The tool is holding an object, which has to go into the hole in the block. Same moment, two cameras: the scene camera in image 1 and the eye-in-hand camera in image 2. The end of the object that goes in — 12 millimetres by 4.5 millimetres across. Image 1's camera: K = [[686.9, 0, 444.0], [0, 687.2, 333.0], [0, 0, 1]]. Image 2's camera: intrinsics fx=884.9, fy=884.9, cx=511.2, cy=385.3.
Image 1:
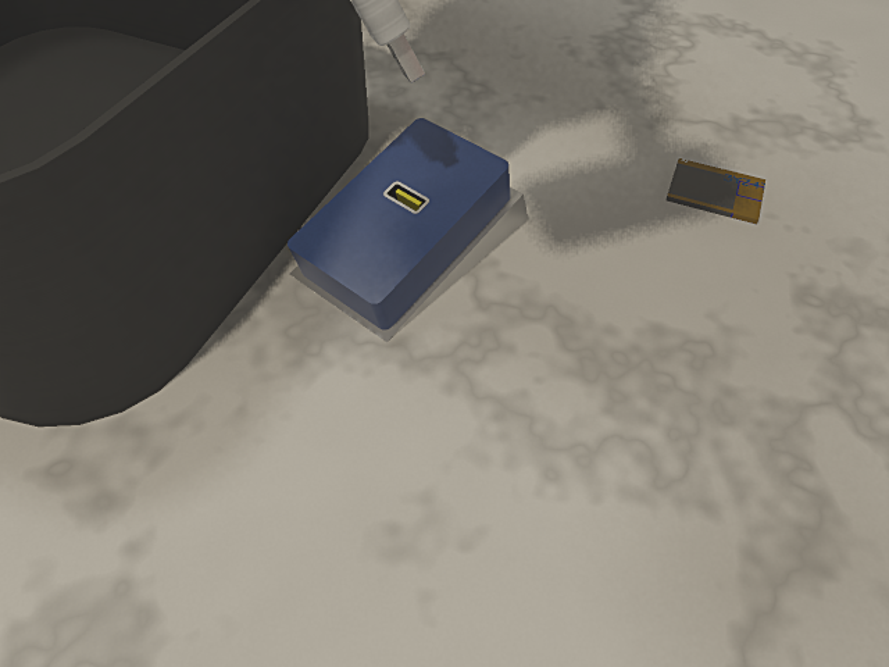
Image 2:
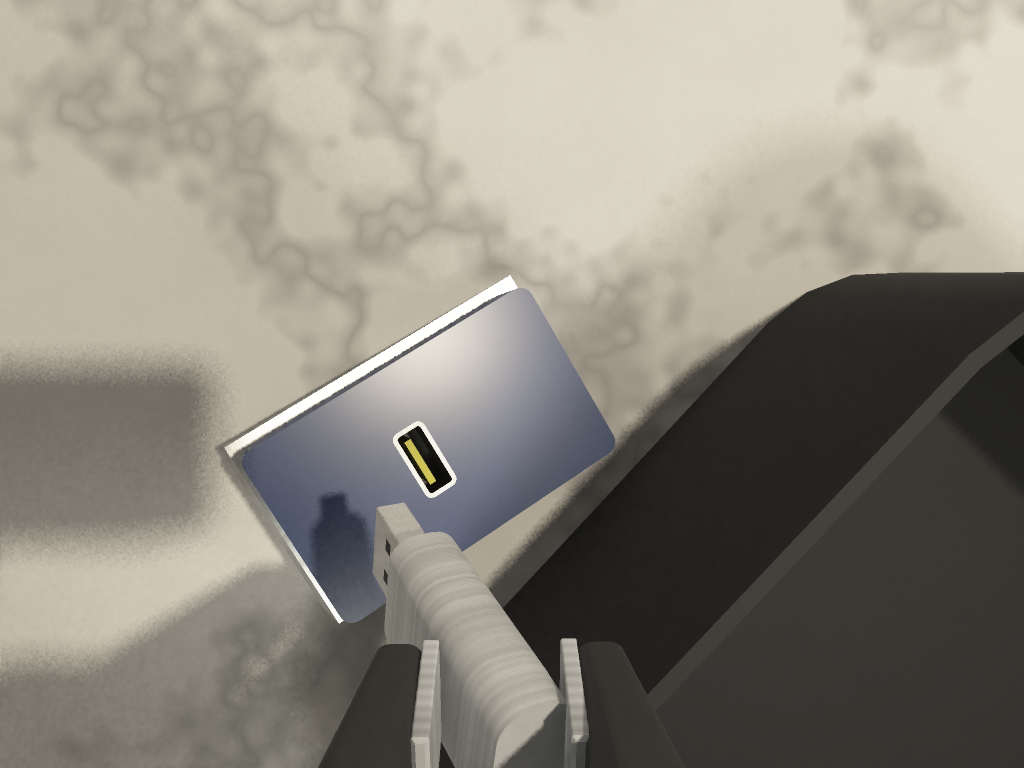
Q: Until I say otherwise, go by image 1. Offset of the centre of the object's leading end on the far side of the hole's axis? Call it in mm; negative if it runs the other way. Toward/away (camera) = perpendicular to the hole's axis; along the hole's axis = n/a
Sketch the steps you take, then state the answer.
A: Leading end at (414, 74), hole at (406, 197)
Gap along the axis ≈ 36.2 mm
Pushed straight in, it lands at (431, 167)
Its miss has a component of 23.2 px to the far side
Scale that way ≈ 2.43 px/mm
Offset = 23.2 / 2.43 = 9.5 mm
Final answer: 9.5
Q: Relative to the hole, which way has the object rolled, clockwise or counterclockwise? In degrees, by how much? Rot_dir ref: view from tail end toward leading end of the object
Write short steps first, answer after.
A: Across its leading end, its midline runs from (406, 78) to (421, 69)
Matched to the hole, that would run from (408, 78) to (419, 69)
So it's rolled about 29° clockwise
Final answer: 29 deg clockwise
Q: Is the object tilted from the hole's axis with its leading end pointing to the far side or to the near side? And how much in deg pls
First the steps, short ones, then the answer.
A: If it were straight, the object would be seen about 51° from end-on
It's seen about 74° from end-on
Its tail end leans 74 - 51 = 23° to the far side, so its leading end points to the near side
Final answer: 23 deg to the near side
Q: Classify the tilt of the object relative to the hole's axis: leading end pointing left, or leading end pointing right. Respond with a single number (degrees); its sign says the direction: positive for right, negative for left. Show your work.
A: Leading end at (414, 74)
10 mm back along its center line: (395, 39)
If it were straight, that would be at (408, 42)
The difference has a component of 11.7 px left
At about 3.88 px/mm, that's 11.7 / 3.88 = 3.0 mm
Its tail end leans asin(3.0 / 10) = 17° that way, so its leading end points right
Final answer: 17
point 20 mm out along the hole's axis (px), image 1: (394, 150)
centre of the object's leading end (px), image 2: (388, 537)
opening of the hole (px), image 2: (424, 459)
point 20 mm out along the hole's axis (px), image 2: (442, 470)
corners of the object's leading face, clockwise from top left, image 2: (375, 506), (405, 501), (400, 567), (371, 573)
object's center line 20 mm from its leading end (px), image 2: (440, 623)
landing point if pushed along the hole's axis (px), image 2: (366, 503)
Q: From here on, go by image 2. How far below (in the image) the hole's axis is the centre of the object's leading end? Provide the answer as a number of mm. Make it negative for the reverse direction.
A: 8.0
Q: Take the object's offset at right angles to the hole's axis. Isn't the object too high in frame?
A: No
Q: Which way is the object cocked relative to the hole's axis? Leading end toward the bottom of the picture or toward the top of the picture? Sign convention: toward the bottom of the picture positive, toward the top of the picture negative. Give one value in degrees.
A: -25
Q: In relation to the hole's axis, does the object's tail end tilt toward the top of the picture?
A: no
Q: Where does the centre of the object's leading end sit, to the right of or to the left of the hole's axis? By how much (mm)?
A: 11.1 mm left
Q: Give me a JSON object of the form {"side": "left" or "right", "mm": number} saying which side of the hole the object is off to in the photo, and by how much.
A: {"side": "left", "mm": 11.1}
